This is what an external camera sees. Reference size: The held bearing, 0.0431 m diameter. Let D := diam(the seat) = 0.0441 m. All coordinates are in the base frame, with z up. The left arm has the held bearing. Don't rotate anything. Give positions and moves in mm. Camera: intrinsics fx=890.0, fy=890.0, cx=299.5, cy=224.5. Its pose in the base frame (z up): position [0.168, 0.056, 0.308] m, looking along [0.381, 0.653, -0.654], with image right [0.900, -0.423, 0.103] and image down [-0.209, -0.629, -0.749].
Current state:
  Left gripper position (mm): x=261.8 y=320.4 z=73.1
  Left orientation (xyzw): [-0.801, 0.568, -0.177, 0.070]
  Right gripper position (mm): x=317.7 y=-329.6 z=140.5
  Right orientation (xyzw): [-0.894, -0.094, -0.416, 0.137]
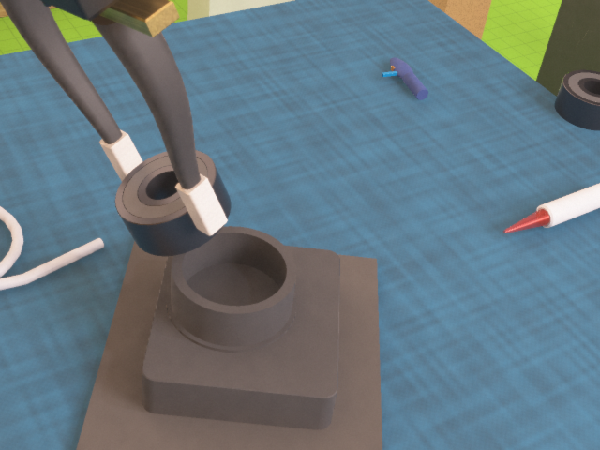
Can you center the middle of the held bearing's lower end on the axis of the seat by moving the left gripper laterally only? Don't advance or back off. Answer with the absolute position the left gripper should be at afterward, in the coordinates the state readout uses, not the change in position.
x=278.5 y=300.9 z=73.1

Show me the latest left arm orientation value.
[-0.801, 0.568, -0.177, 0.070]

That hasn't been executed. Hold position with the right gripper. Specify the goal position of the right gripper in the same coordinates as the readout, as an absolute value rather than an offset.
x=317.7 y=-329.6 z=140.5
